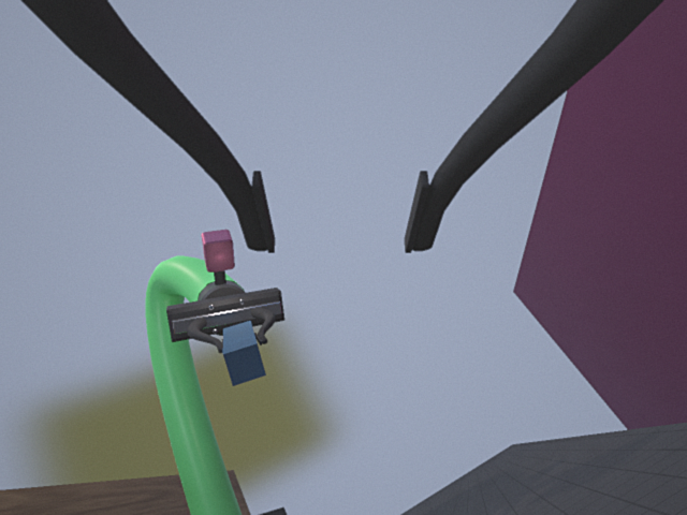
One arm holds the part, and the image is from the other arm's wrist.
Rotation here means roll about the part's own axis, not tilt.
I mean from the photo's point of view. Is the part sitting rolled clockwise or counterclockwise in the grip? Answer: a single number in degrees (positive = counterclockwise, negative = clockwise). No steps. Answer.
8
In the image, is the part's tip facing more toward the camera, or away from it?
Toward
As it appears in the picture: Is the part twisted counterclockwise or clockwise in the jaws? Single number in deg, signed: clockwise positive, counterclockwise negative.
-8
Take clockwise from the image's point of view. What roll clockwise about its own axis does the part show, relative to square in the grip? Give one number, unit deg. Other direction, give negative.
-8
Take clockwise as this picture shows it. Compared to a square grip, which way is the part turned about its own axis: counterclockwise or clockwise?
Counterclockwise
